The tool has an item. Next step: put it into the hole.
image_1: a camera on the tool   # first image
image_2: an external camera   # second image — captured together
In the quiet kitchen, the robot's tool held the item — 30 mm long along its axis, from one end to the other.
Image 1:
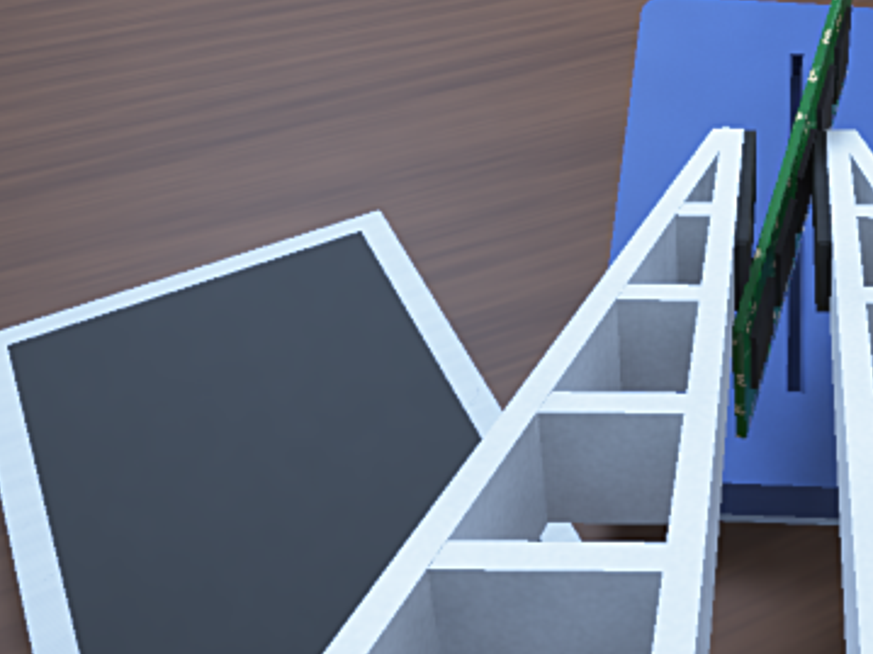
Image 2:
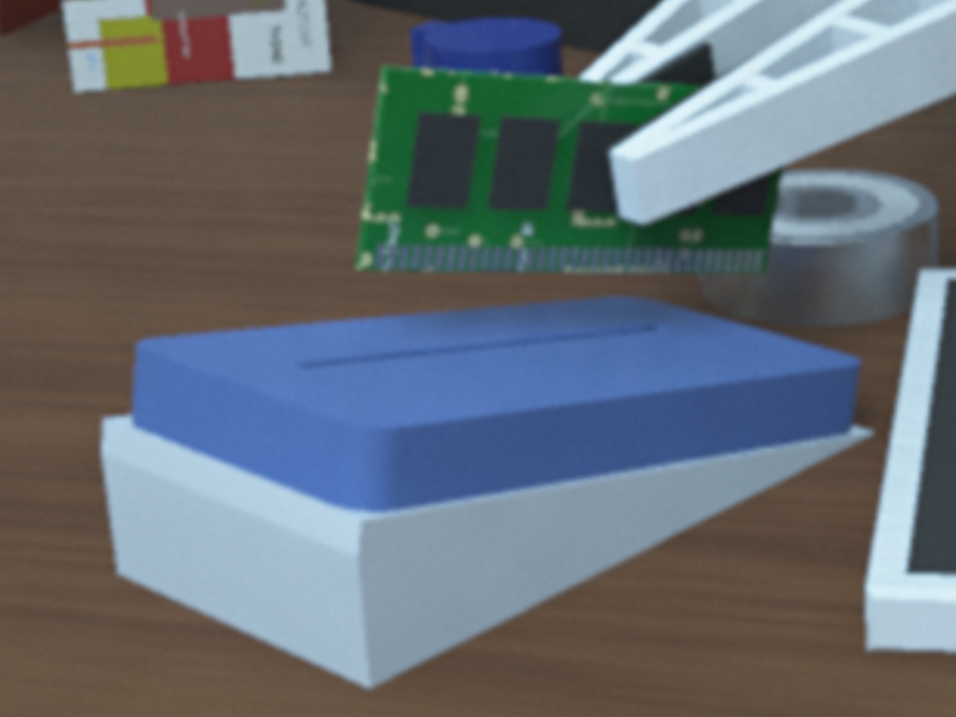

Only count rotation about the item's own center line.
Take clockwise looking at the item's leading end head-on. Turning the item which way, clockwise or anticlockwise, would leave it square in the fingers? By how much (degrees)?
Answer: 13 degrees clockwise
